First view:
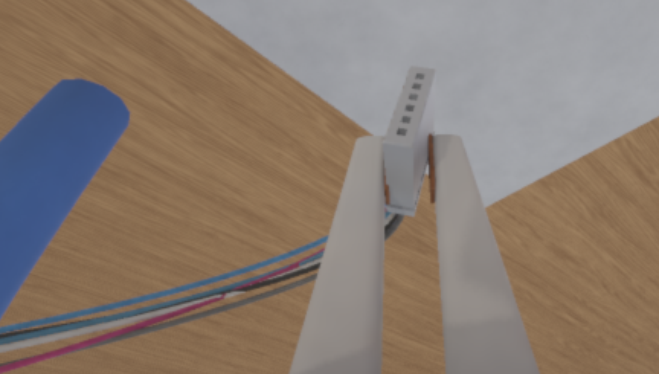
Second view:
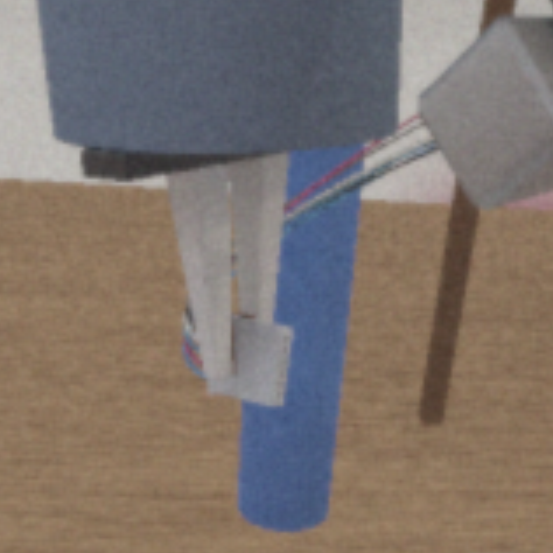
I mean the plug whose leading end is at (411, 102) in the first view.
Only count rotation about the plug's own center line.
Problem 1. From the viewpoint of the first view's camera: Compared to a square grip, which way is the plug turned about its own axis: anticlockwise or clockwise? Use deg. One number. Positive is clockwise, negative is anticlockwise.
+14
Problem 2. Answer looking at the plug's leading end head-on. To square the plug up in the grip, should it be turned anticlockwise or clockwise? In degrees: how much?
14 degrees anticlockwise
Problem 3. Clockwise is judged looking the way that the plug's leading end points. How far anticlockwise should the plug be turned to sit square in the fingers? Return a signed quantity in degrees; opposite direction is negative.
-14
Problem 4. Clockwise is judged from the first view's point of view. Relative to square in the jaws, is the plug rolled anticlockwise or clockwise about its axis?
Clockwise
